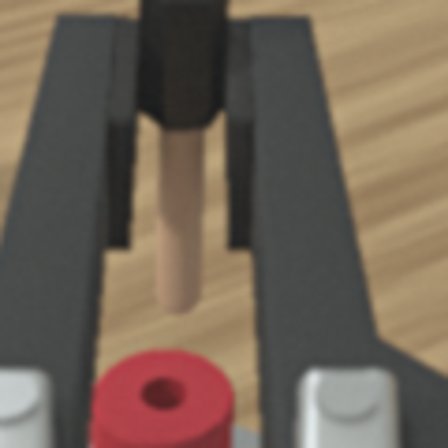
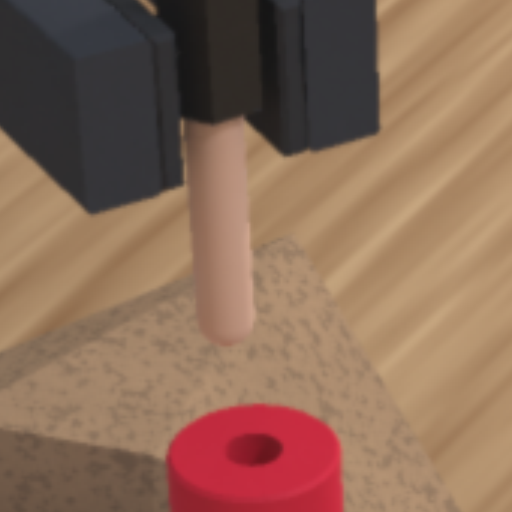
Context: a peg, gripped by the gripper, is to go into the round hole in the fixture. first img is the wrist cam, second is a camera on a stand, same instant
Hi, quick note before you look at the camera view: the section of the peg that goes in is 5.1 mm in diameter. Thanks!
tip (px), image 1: [178, 310]
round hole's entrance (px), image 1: [164, 393]
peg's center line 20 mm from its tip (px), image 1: [182, 144]
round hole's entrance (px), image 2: [253, 449]
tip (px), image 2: [226, 341]
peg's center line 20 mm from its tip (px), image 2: [214, 140]
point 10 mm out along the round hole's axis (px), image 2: [248, 355]
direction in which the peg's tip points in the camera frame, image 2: [0.04, 0.80, 0.59]
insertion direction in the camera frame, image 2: [0.04, 0.80, 0.59]
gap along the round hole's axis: 11 mm
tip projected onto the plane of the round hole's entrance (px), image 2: [233, 448]
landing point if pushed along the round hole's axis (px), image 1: [177, 400]
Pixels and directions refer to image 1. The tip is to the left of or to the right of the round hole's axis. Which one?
right
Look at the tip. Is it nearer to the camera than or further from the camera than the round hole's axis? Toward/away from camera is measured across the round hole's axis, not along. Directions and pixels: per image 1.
nearer
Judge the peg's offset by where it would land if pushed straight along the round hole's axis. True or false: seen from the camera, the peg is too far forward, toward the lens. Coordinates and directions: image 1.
True
